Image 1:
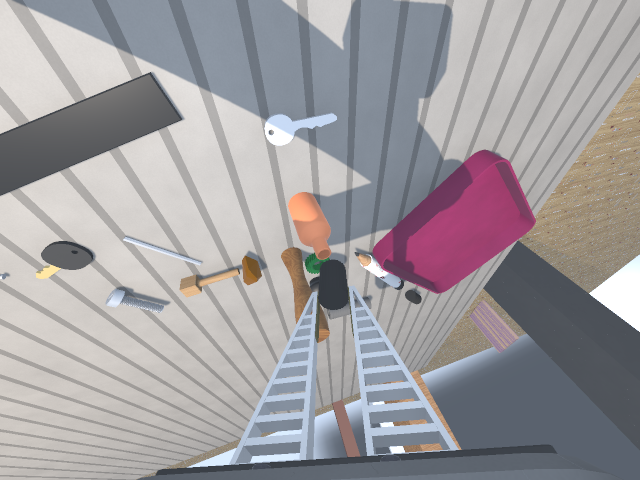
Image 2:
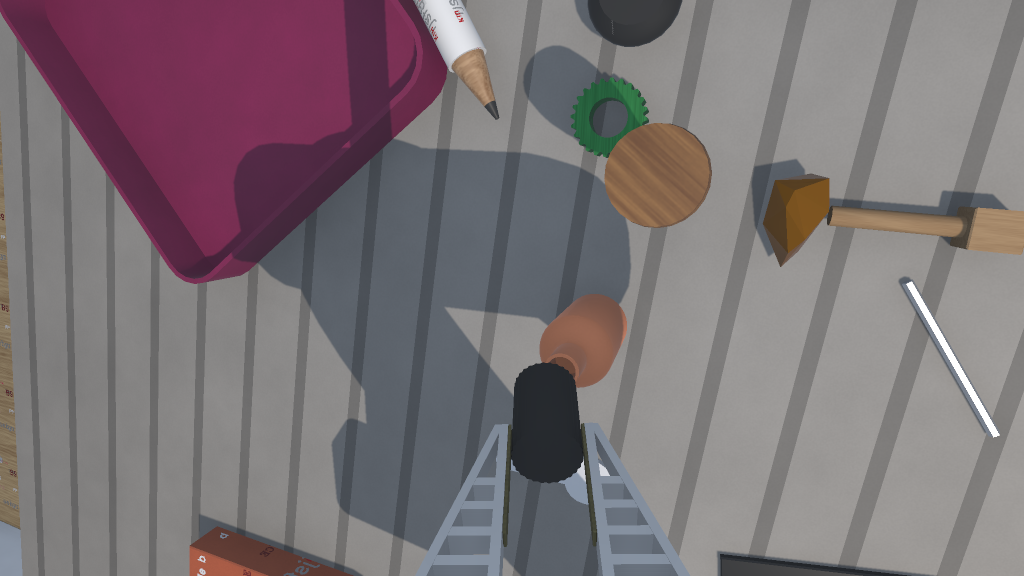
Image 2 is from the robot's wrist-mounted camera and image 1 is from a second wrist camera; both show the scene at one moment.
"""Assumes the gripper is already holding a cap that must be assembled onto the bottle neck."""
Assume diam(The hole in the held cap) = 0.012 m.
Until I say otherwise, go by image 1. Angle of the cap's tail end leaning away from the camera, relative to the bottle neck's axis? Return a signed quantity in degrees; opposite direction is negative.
-20
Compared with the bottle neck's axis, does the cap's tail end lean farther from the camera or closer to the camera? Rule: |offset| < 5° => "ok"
Closer
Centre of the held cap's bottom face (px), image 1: (332, 270)
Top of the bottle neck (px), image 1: (324, 254)
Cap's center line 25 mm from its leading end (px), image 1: (333, 295)
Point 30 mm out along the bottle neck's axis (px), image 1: (338, 287)
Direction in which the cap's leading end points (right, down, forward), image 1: [0.03, -0.47, 0.88]
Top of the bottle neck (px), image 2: (560, 371)
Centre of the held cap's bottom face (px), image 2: (545, 387)
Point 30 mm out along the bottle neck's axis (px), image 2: (536, 405)
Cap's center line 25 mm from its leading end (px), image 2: (546, 449)
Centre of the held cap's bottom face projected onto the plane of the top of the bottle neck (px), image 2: (557, 371)
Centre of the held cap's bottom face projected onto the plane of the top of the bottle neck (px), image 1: (325, 253)
